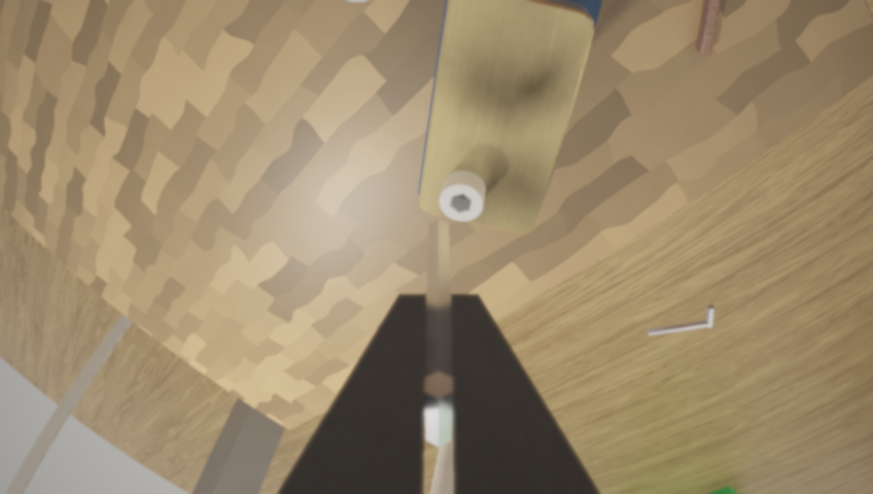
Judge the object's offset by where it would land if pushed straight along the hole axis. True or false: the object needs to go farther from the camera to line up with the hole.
True
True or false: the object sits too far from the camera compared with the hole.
False
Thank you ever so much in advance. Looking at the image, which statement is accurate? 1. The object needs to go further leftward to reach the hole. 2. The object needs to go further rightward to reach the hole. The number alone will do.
2
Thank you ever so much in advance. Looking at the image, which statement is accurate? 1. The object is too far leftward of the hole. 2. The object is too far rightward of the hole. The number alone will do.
1
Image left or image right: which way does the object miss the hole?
Image left
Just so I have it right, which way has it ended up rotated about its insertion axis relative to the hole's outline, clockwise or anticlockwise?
Anticlockwise
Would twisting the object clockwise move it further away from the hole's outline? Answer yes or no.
No
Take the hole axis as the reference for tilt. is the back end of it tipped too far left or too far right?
right
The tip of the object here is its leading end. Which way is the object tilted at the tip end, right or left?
Left
